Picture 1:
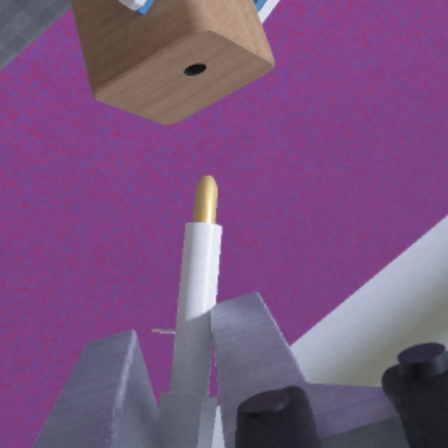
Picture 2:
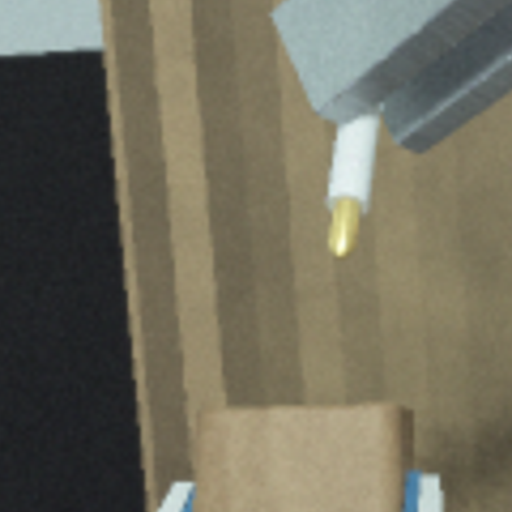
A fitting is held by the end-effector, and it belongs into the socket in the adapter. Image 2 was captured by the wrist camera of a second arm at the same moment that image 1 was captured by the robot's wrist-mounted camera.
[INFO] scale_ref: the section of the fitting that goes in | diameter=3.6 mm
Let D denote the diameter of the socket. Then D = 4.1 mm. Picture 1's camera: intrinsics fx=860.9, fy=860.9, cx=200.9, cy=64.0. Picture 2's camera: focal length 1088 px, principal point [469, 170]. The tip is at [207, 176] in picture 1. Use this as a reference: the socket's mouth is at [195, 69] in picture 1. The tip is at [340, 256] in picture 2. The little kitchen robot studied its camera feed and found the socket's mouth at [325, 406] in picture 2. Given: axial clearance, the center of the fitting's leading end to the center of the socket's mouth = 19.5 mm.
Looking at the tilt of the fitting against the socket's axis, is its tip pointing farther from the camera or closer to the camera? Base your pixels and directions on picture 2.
Closer
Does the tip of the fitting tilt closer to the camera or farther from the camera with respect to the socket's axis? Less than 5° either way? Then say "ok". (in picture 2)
Closer
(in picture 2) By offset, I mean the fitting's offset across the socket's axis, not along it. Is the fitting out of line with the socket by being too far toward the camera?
No
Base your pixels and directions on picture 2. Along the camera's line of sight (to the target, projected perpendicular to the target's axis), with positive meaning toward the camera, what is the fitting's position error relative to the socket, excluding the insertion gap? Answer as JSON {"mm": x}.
{"mm": -2}
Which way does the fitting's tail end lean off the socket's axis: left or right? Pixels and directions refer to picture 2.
Right
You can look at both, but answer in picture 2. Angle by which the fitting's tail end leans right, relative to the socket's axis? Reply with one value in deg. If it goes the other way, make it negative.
7
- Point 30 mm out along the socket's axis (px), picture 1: [243, 232]
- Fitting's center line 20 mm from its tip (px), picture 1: [196, 304]
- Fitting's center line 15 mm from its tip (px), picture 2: [353, 163]
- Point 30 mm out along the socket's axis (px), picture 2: [327, 175]
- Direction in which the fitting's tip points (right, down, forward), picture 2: [-0.05, 0.82, -0.57]
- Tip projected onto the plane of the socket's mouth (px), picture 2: [339, 406]
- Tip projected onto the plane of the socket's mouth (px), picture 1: [178, 74]
